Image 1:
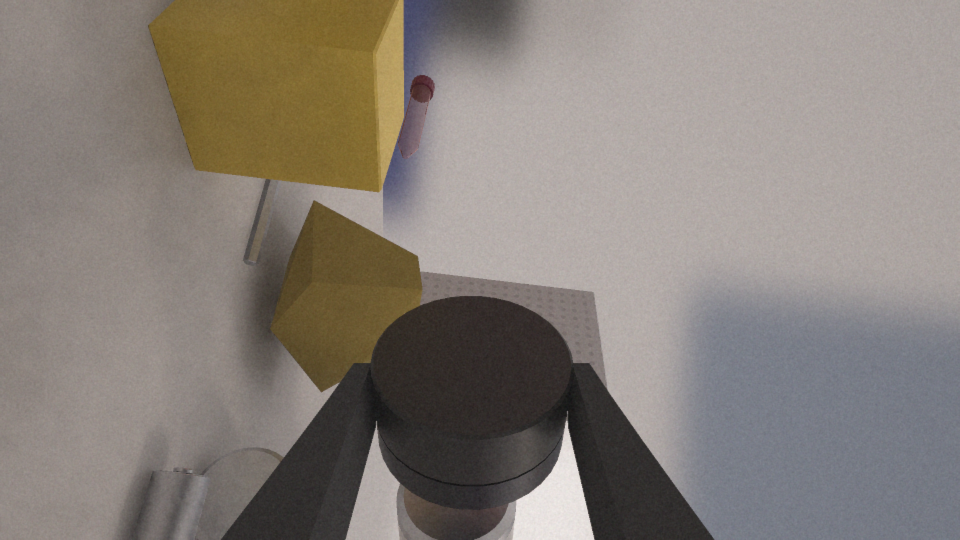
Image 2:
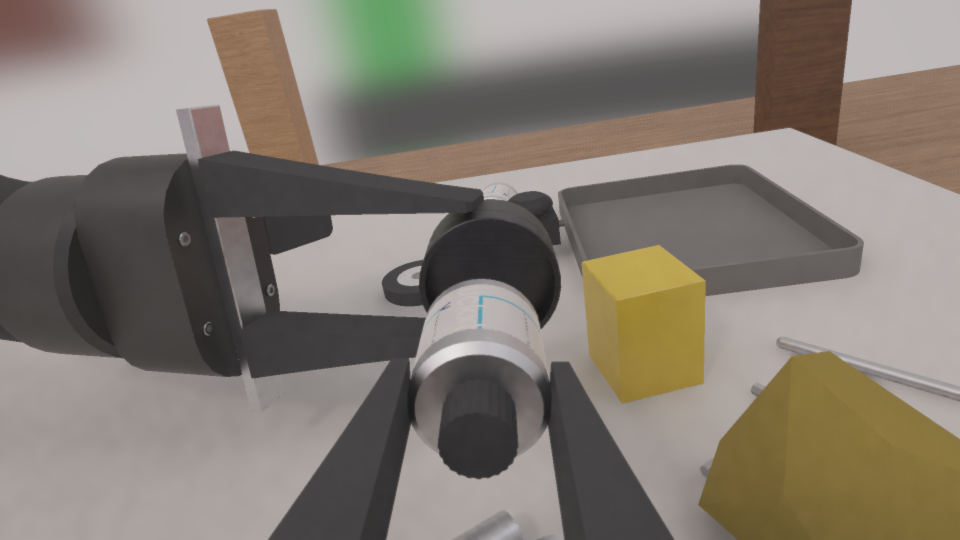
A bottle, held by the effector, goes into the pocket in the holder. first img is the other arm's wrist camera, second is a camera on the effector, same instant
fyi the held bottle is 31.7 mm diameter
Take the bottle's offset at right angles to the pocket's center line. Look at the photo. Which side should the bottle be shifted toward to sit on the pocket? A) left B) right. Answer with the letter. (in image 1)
B

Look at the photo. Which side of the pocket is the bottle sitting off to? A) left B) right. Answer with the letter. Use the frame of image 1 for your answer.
A

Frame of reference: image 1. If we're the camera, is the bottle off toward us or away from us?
toward us
